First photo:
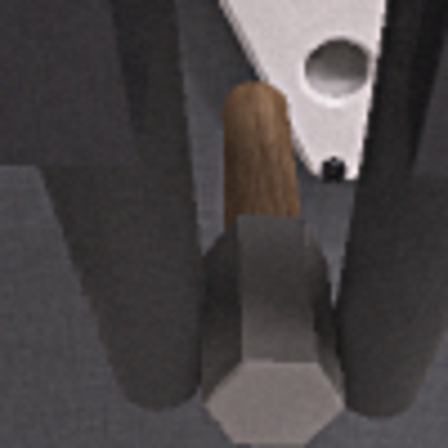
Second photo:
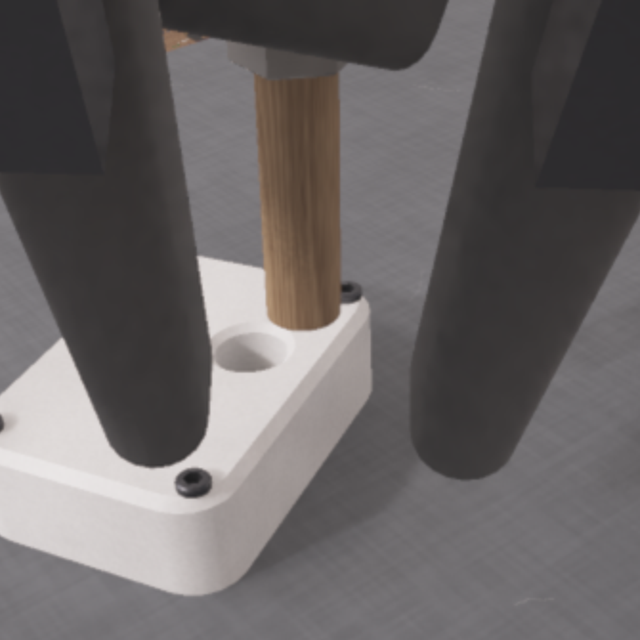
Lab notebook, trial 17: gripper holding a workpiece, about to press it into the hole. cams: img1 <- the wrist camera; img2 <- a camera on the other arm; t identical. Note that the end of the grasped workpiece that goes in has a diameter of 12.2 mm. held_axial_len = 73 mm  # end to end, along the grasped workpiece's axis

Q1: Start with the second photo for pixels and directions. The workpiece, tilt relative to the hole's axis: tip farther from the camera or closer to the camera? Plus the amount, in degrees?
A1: 0°
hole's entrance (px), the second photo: (250, 346)
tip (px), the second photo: (303, 311)
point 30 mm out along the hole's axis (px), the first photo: (357, 154)
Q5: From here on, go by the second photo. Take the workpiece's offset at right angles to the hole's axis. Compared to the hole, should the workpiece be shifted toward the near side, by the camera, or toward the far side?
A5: Toward the far side, 14.2 mm.
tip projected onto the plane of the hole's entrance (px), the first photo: (251, 70)
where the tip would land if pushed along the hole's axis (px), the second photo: (308, 388)
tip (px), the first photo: (255, 109)
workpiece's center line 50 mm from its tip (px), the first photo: (267, 291)
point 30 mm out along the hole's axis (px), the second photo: (235, 196)
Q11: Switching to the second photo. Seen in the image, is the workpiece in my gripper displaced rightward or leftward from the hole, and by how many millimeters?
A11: Rightward, 9.6 mm
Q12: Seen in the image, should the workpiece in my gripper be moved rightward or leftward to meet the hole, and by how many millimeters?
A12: Leftward, 9.6 mm
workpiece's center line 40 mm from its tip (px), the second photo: (296, 71)
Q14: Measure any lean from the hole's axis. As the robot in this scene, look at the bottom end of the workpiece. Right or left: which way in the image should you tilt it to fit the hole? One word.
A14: right
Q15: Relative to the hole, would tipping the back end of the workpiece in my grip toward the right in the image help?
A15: No
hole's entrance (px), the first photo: (338, 72)
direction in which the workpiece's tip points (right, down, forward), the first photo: [-0.02, -0.75, 0.66]
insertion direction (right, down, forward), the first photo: [-0.03, -0.73, 0.68]
